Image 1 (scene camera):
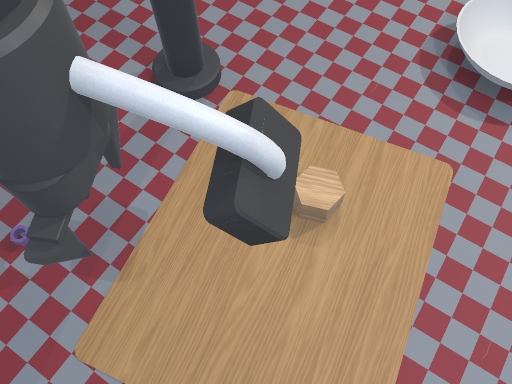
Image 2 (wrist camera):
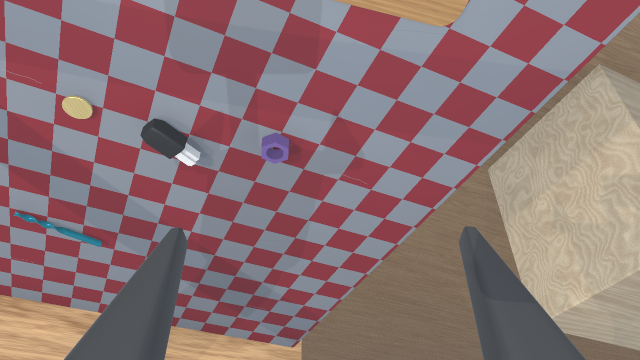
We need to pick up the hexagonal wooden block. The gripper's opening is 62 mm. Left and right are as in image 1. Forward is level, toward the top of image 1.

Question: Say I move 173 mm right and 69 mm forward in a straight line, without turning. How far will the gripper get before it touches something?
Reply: All the way
